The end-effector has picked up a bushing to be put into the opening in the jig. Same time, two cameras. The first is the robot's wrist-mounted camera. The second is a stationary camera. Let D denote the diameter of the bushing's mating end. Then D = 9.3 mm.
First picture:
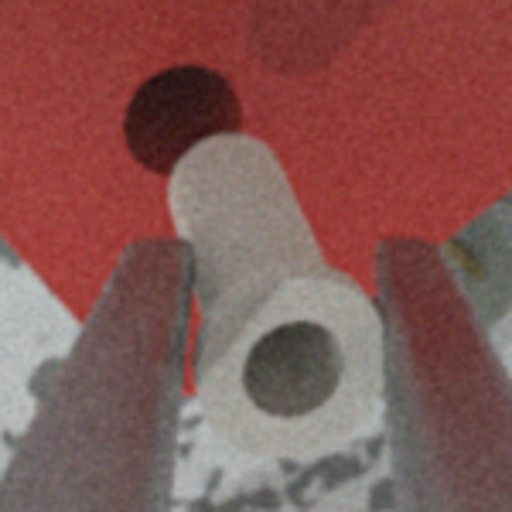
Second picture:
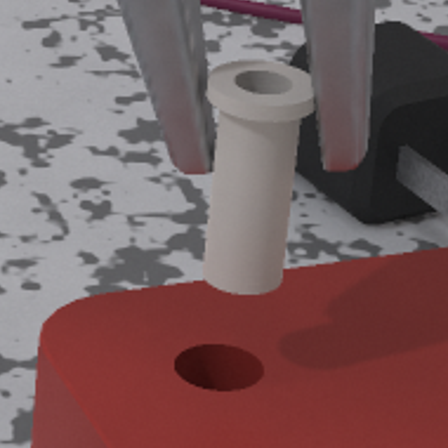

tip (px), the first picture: (226, 188)
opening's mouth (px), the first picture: (183, 121)
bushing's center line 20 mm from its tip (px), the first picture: (278, 328)
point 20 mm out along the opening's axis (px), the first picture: (222, 241)
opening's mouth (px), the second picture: (219, 367)
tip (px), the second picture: (242, 275)
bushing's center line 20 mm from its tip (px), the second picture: (259, 119)
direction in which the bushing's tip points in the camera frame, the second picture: [-0.12, 0.92, 0.38]
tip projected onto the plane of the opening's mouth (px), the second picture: (232, 369)
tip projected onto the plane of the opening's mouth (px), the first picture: (201, 118)

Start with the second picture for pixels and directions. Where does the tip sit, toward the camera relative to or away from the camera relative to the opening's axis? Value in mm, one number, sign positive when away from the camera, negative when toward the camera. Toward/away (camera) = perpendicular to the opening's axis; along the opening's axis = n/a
-0.1

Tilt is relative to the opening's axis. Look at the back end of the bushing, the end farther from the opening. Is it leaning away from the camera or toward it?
Away

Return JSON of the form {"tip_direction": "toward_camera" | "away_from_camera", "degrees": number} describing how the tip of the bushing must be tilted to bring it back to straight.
{"tip_direction": "away_from_camera", "degrees": 2}
